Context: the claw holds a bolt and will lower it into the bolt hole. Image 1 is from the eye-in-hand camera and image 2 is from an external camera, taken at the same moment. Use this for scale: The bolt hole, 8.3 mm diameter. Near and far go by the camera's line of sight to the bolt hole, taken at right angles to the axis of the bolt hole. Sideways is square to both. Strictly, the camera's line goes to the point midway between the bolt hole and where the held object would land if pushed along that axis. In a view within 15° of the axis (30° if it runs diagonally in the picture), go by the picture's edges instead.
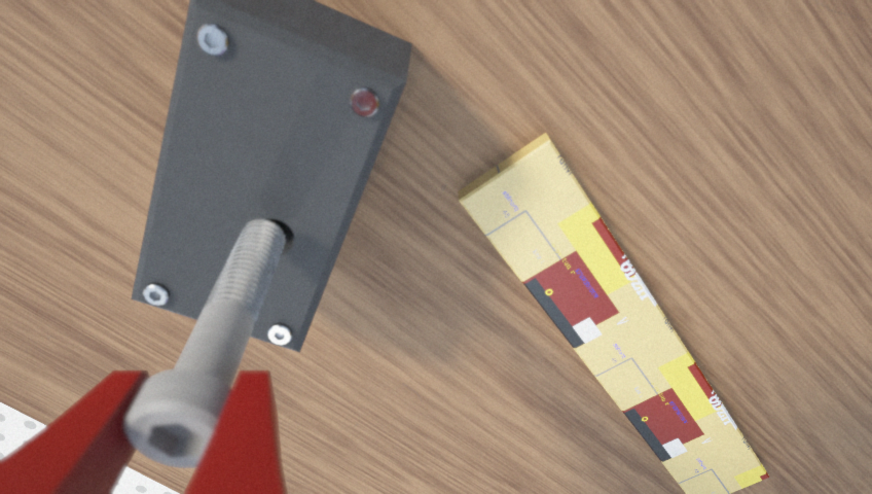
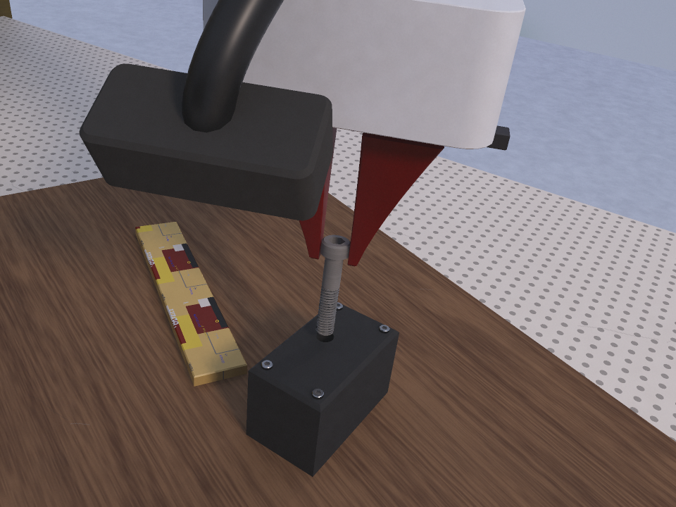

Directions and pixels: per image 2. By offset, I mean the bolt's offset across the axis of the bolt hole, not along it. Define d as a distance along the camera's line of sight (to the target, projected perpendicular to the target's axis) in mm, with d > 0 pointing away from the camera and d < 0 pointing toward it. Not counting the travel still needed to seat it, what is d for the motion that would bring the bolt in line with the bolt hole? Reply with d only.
3.1
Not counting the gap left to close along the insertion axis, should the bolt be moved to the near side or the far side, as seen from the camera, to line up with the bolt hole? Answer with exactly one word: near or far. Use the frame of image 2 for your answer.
far
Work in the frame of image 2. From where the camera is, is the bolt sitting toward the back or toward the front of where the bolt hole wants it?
front
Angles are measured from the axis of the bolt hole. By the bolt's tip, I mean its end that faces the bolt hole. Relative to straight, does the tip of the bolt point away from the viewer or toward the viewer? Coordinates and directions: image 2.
toward
